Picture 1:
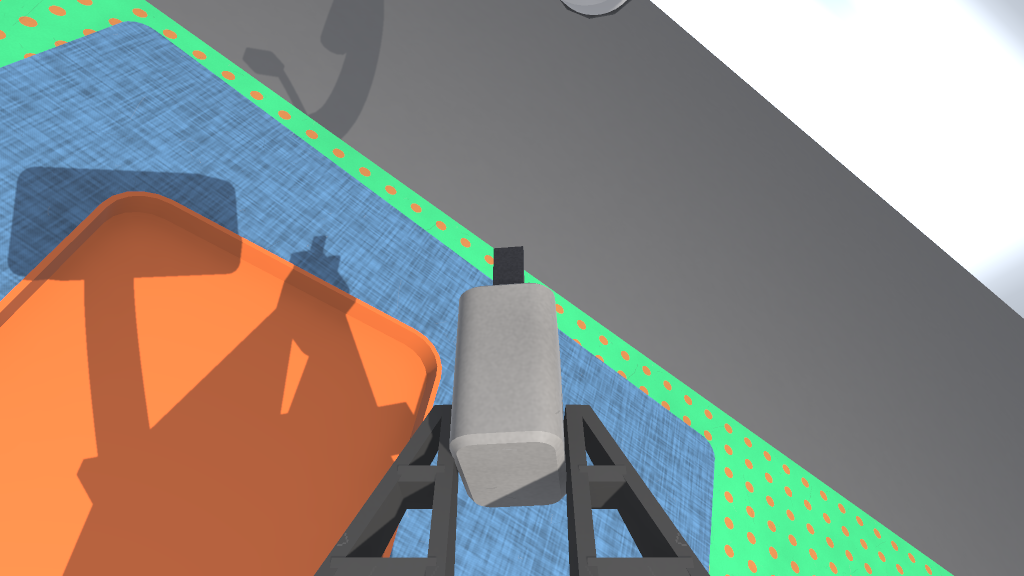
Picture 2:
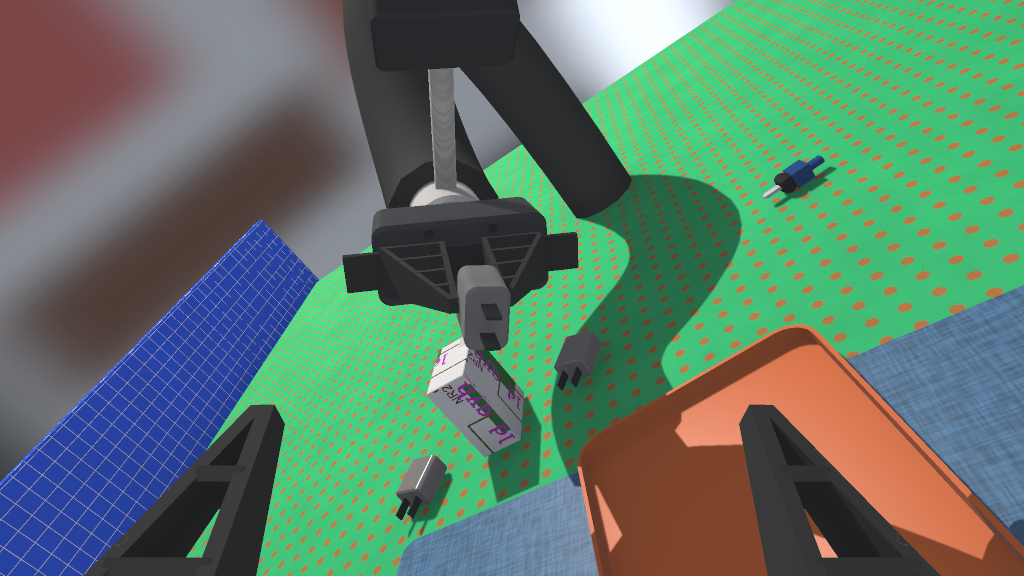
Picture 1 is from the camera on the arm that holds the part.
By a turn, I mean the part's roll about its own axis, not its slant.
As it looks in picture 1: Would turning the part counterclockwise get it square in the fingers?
no
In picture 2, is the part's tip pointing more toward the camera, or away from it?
toward
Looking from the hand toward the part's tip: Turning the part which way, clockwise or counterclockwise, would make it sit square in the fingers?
clockwise
